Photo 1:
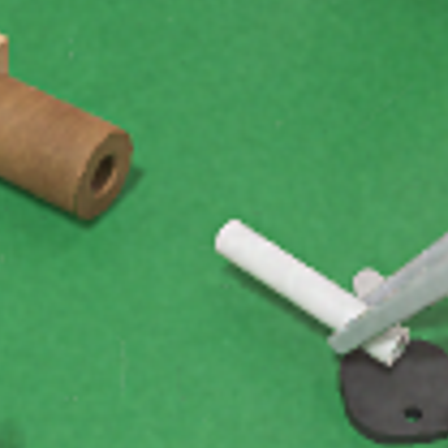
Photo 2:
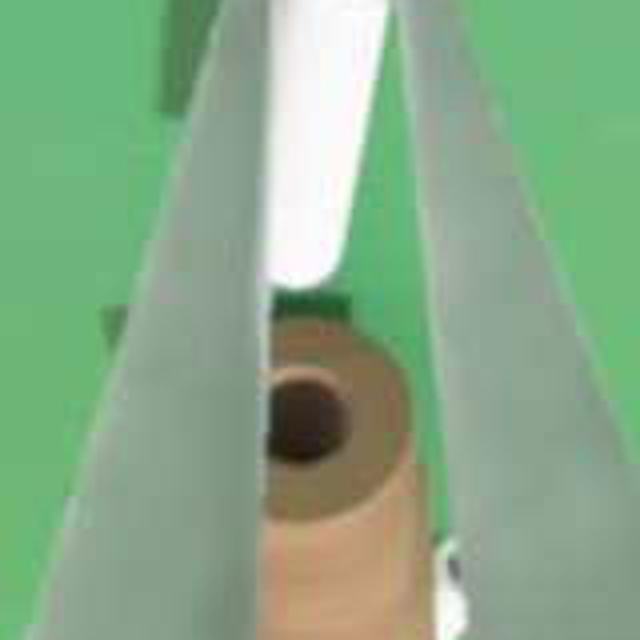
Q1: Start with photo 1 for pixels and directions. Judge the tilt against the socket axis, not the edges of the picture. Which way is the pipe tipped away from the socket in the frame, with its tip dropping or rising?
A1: rising

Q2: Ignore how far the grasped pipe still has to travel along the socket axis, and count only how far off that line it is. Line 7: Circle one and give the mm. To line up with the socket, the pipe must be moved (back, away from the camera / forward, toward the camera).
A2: Back, away from the camera, 1 mm

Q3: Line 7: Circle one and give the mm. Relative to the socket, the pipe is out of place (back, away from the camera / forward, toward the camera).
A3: Forward, toward the camera, 1 mm

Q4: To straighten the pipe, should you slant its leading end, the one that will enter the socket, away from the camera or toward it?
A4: toward

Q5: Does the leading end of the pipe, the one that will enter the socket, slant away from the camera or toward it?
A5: away
